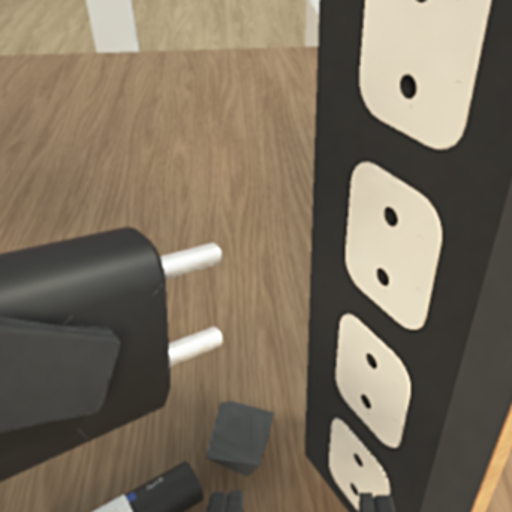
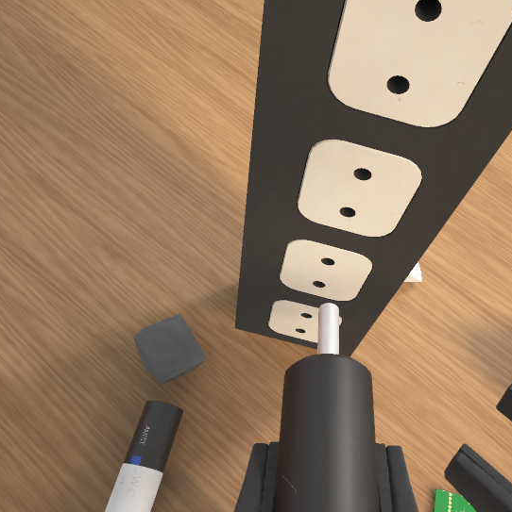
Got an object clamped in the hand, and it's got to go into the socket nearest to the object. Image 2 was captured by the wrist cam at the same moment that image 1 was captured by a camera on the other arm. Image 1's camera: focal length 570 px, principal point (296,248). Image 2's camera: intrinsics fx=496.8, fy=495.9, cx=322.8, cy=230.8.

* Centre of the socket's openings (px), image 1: (386,248)
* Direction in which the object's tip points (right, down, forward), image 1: [0.73, -0.22, 0.65]
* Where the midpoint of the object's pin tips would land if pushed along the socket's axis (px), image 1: (388,225)
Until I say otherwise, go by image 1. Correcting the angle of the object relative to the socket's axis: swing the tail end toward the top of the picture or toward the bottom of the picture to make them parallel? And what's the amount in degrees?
Down, 3°
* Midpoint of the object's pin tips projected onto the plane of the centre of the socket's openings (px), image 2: (359,179)
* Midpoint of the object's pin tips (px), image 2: (328,331)
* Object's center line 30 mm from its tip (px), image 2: (327,466)
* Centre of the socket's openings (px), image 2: (354,194)
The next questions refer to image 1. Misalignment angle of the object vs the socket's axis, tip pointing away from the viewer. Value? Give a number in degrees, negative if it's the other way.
+14
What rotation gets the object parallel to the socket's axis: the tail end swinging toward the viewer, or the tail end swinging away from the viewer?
Away
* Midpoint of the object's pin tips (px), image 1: (217,295)
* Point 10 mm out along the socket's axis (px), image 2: (349,221)
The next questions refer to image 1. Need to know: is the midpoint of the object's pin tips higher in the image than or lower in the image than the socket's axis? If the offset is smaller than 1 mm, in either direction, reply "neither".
Higher
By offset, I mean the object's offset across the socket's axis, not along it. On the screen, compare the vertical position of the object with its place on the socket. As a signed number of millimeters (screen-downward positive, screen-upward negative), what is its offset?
-5.1 mm
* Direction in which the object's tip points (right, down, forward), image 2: [0.02, -0.71, 0.71]
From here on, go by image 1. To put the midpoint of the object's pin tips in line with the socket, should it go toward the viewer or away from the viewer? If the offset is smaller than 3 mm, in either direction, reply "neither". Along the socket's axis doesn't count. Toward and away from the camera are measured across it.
Away
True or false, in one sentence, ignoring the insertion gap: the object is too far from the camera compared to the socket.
False, it is not too far from the camera.
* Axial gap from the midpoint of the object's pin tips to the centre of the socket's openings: 46.9 mm
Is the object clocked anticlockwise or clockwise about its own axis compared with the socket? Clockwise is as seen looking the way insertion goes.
Anticlockwise
